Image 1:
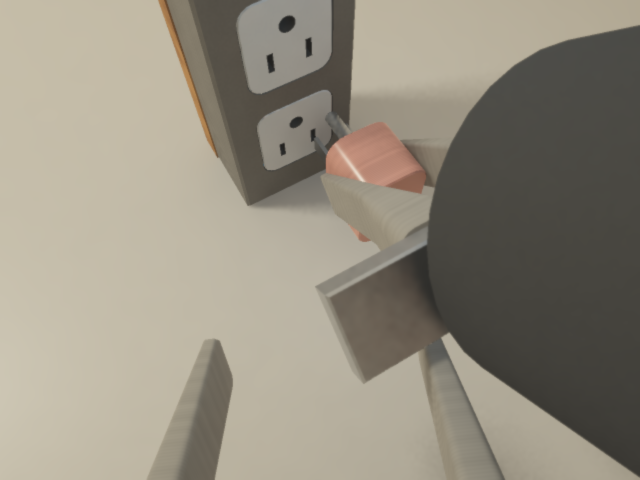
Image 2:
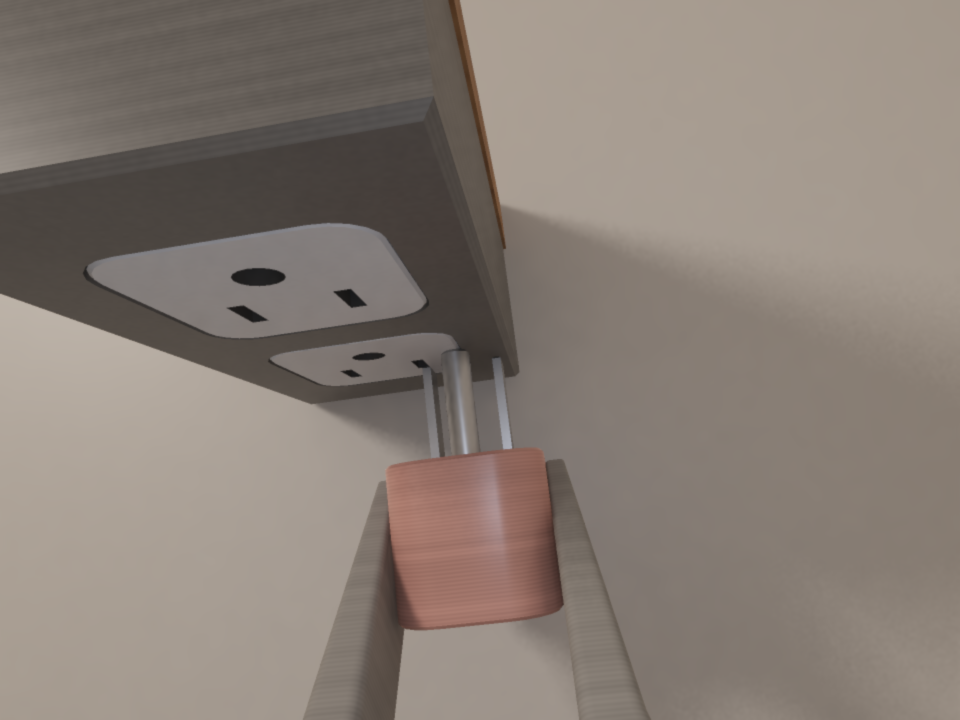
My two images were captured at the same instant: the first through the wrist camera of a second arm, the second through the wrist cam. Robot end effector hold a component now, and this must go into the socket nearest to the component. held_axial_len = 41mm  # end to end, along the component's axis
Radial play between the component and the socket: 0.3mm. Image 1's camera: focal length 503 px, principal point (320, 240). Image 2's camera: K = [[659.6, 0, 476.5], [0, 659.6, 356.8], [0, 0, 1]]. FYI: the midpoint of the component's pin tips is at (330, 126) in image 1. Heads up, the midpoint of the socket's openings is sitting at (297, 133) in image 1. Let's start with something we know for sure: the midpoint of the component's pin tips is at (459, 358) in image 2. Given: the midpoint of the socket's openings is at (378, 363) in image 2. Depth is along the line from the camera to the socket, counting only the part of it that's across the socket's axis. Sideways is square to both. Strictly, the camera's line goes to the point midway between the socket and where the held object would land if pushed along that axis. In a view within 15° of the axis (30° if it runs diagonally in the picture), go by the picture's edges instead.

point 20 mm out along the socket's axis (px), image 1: (325, 173)
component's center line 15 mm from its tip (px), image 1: (351, 154)
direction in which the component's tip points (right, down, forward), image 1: [-0.49, -0.77, 0.41]
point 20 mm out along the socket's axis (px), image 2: (388, 481)
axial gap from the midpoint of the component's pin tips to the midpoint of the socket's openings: 0.2 mm
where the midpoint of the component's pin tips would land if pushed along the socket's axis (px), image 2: (459, 357)
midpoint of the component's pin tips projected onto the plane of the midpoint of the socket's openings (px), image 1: (329, 126)
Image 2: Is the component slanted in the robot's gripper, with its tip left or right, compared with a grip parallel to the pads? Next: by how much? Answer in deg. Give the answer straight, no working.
0.0°
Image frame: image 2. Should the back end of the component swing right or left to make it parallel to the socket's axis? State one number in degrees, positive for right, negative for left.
0.1
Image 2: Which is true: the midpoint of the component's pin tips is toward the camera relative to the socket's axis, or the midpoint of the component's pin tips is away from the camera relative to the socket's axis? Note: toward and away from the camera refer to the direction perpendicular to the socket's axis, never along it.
away
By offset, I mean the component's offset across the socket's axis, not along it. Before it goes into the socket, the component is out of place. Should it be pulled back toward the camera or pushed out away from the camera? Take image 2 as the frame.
Pulled back
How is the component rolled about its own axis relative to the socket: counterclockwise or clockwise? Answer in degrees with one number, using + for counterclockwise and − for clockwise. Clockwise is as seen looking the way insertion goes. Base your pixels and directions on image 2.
-0.4
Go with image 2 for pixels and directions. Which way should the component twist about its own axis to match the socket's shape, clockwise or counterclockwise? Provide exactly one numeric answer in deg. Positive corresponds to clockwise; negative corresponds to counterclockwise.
-0.4
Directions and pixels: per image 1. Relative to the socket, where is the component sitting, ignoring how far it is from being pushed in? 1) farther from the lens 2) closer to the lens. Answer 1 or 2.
1
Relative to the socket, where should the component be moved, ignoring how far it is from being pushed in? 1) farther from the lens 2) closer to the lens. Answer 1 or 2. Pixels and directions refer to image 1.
2
